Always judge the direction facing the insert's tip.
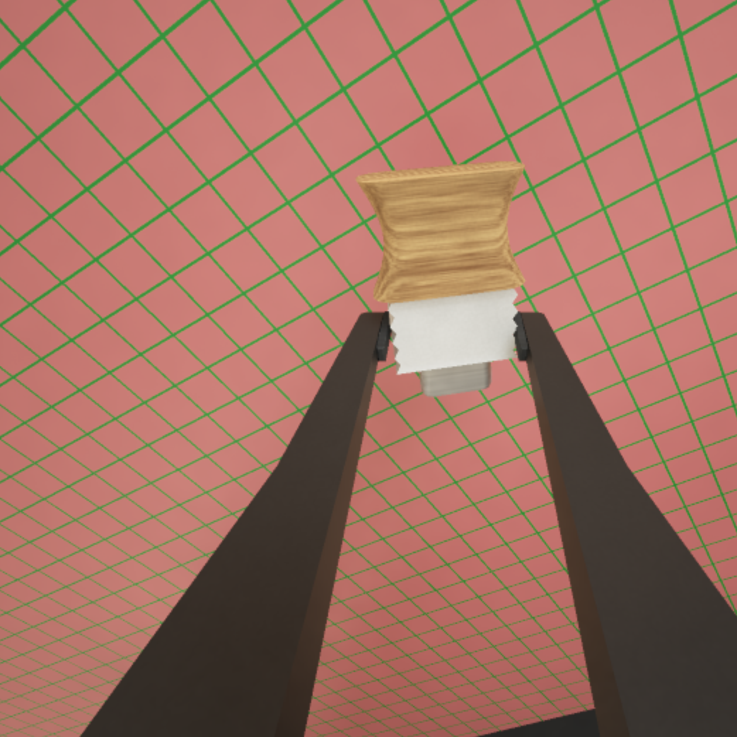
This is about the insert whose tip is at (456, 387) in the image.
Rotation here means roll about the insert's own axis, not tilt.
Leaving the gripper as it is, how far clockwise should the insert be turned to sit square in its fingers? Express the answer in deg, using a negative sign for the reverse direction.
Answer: -9.1
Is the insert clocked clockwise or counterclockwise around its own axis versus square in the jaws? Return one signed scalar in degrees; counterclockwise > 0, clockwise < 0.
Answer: -9.1
